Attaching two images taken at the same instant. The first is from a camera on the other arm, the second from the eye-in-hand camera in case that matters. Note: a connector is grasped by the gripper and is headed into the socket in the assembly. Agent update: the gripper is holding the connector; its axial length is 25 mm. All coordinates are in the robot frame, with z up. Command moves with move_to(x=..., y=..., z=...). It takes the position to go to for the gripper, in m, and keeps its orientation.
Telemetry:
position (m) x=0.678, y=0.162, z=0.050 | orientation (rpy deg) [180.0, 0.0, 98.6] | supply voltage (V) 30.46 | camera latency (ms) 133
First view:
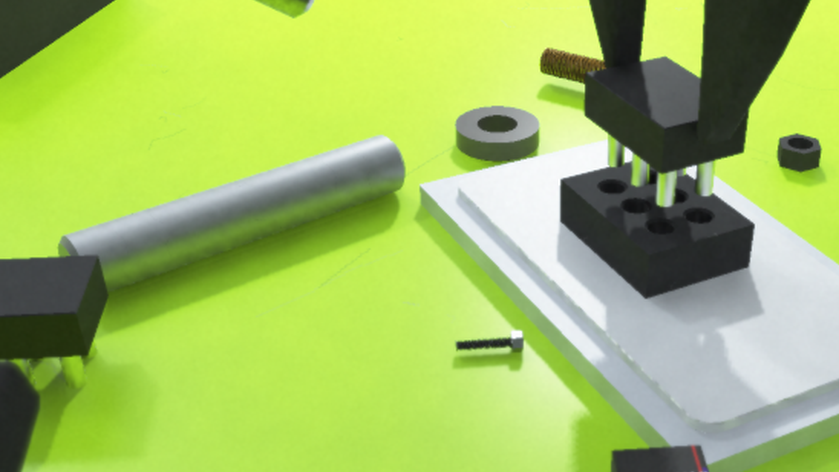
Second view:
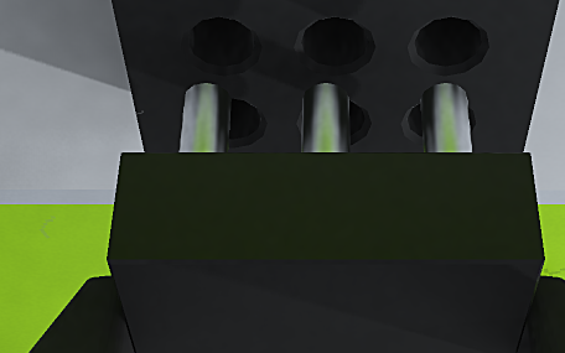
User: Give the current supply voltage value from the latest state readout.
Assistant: 30.46 V
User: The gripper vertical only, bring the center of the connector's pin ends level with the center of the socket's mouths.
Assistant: move_to(x=0.678, y=0.162, z=0.042)
